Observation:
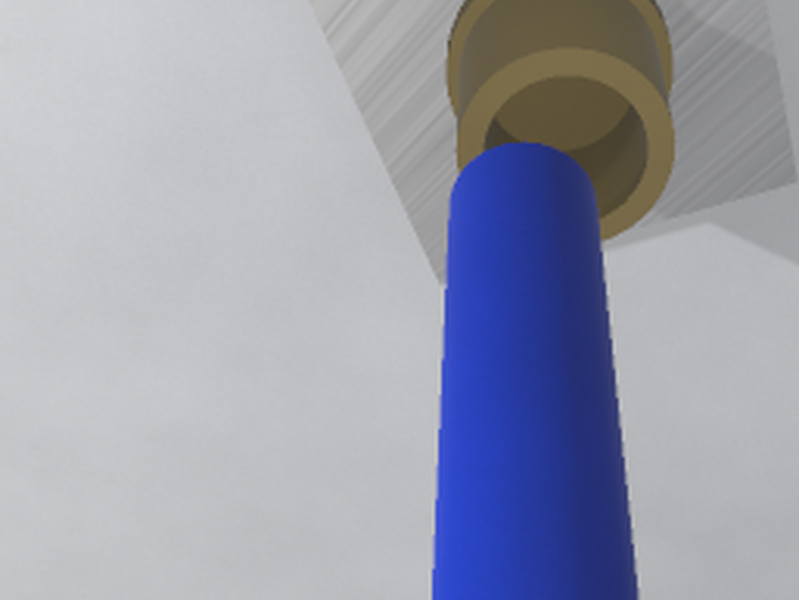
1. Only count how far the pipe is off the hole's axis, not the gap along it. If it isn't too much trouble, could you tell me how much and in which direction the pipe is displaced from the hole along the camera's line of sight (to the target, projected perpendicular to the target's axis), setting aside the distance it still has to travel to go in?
1.5 mm away from the camera
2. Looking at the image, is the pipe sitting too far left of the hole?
Yes
